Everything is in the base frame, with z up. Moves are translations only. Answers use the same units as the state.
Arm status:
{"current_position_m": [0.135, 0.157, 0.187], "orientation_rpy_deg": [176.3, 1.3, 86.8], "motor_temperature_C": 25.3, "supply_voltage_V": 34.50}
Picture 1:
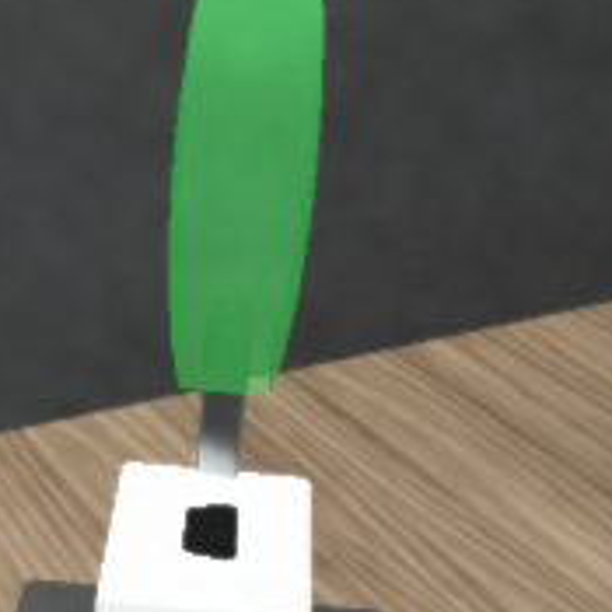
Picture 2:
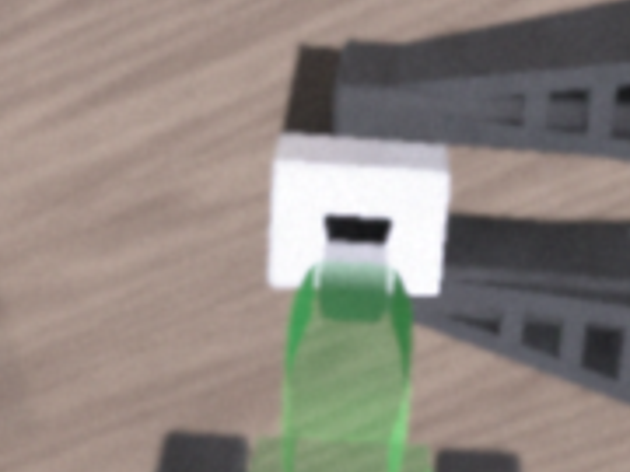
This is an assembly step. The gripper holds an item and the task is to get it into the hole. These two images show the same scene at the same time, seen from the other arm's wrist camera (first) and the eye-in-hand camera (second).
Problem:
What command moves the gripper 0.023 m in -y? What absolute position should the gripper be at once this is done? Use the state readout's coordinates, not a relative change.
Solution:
[0.135, 0.134, 0.187]
